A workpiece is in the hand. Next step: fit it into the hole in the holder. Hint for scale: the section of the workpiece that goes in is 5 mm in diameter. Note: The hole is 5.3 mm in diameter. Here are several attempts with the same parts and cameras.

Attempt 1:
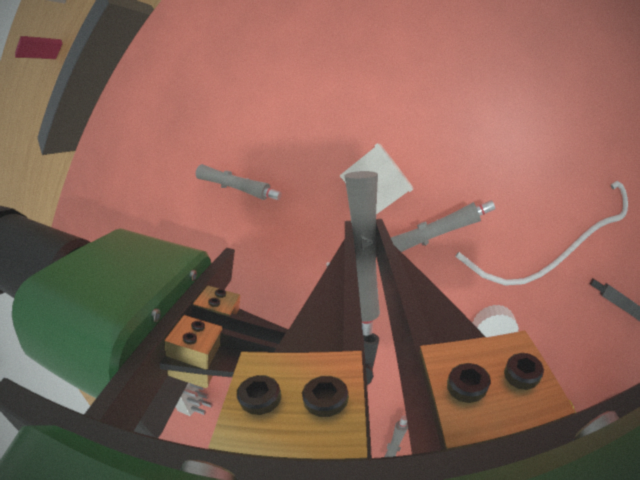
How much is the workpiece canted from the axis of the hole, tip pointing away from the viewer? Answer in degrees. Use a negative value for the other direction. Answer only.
7.1
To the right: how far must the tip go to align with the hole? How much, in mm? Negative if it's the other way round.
2
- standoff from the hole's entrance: 5 mm

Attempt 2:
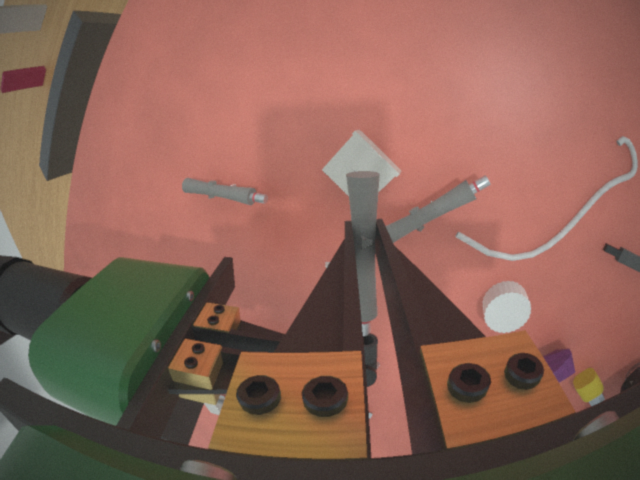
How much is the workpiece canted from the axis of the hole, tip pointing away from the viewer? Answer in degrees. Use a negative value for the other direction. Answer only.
-0.4
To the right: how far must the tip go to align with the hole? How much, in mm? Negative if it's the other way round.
1
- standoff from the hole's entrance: 4 mm
